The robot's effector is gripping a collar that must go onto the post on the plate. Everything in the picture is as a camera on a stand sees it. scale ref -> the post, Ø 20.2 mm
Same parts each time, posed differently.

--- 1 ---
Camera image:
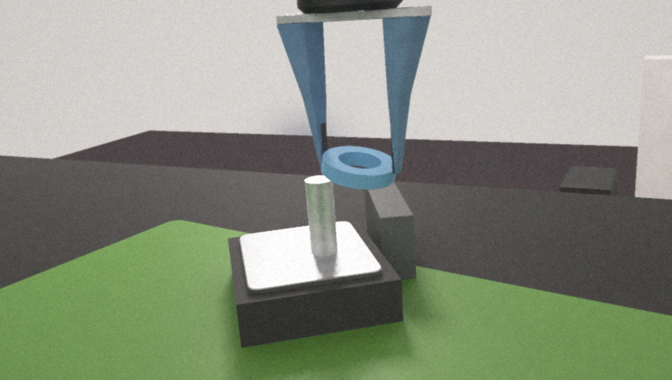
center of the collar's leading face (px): [357, 173]
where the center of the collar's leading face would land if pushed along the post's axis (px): [358, 182]
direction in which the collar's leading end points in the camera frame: [-0.11, 0.90, 0.41]
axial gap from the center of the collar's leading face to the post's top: 6.0 mm

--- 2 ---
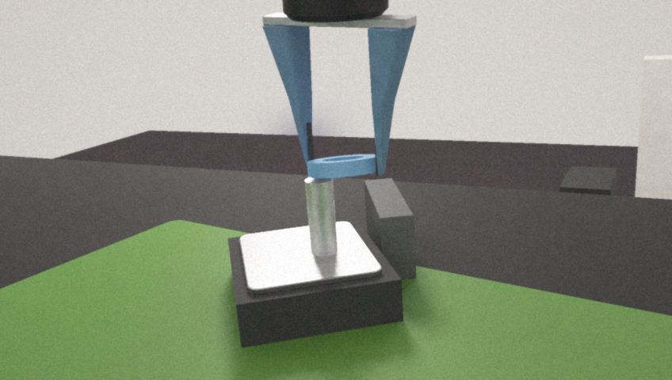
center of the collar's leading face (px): [344, 173]
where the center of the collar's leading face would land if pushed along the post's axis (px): [344, 178]
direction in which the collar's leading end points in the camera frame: [0.10, 0.99, 0.13]
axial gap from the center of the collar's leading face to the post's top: 4.2 mm

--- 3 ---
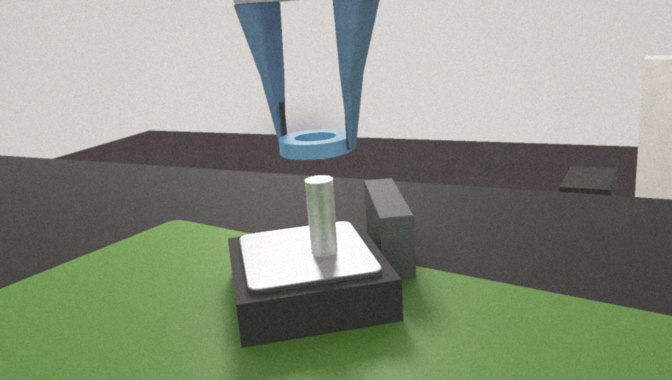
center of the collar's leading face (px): [316, 151]
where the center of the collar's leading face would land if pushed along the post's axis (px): [318, 179]
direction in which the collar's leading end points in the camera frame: [0.07, 0.96, 0.28]
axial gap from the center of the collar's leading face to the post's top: 21.0 mm

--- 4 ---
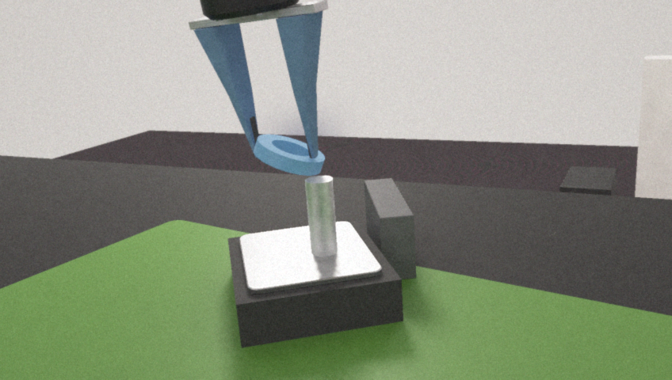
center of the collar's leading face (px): [287, 161]
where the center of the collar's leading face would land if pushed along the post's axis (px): [288, 175]
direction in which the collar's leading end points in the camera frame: [-0.31, 0.90, 0.31]
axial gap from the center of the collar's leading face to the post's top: 11.5 mm

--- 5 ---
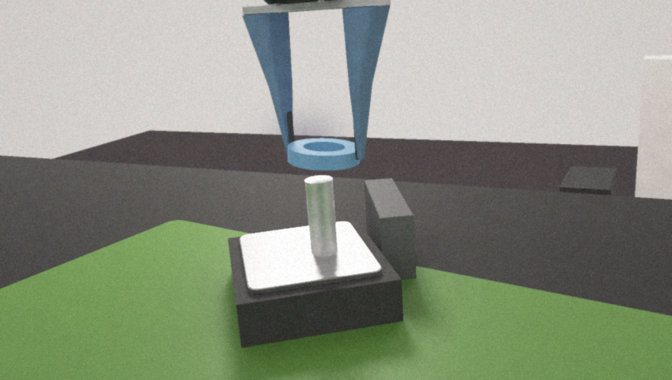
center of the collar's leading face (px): [323, 160]
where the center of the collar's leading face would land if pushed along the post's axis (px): [325, 179]
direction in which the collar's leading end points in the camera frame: [-0.02, 0.95, 0.30]
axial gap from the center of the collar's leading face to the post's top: 13.7 mm

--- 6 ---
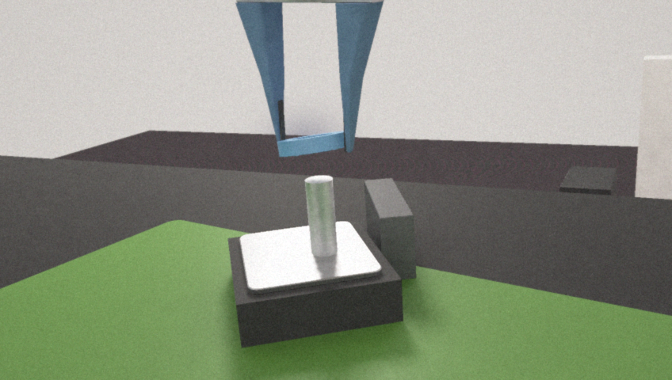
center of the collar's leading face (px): [314, 150]
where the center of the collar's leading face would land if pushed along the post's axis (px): [317, 177]
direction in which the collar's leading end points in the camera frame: [0.15, 0.98, 0.12]
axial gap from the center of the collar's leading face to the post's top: 20.0 mm

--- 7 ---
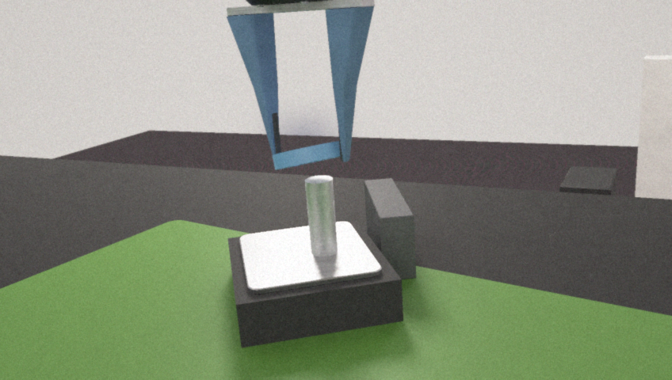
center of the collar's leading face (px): [311, 162]
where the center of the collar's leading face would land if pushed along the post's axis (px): [312, 181]
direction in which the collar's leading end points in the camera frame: [0.20, 0.98, 0.04]
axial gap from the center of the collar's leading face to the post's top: 14.1 mm
